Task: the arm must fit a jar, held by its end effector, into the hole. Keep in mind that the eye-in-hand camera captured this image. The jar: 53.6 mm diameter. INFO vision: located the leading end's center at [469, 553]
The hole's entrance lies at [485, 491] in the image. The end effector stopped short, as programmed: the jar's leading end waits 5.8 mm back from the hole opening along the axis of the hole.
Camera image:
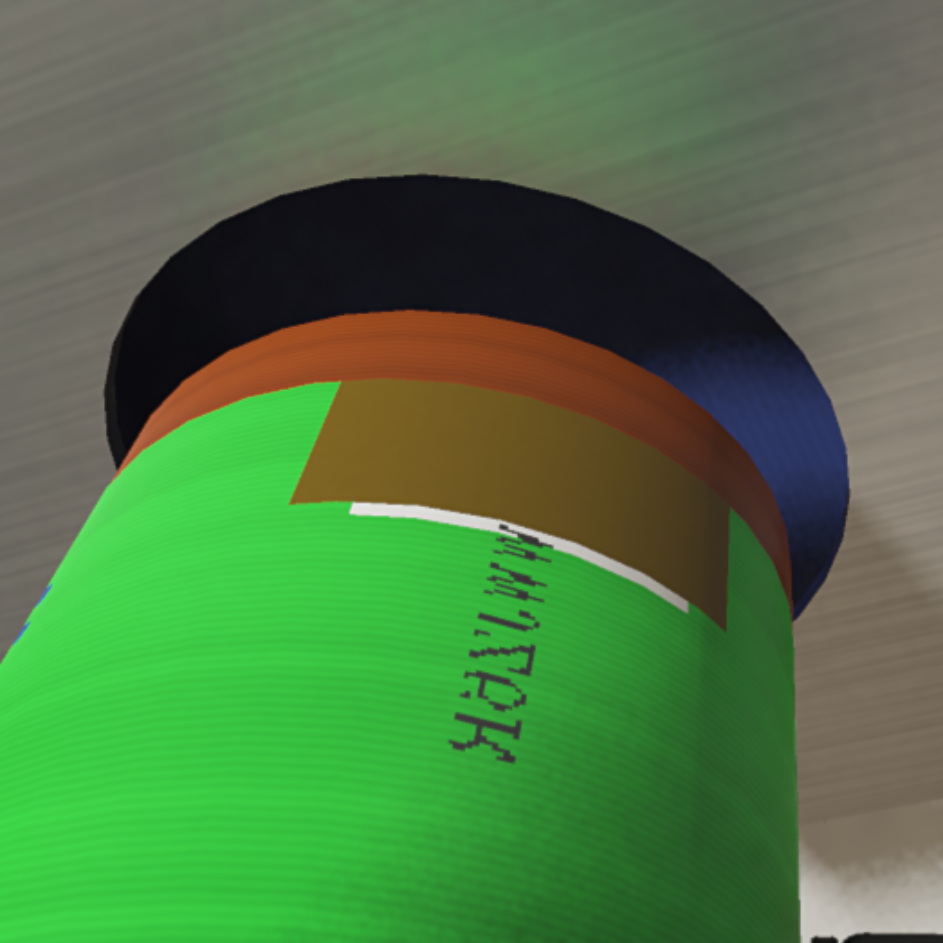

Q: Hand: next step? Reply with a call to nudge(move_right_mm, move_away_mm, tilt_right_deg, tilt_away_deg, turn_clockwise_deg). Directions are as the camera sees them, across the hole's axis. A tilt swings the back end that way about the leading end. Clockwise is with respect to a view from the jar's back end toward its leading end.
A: nudge(-0.3, -1.5, -2, 1, 0)

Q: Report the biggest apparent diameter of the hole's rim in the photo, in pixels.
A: 751

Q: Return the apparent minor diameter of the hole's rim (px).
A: 524

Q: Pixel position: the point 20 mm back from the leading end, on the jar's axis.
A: [415, 768]

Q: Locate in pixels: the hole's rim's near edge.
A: [572, 198]

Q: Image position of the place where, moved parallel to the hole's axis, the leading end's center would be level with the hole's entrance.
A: [484, 503]

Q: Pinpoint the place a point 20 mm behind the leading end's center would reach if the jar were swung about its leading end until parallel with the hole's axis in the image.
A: [405, 767]
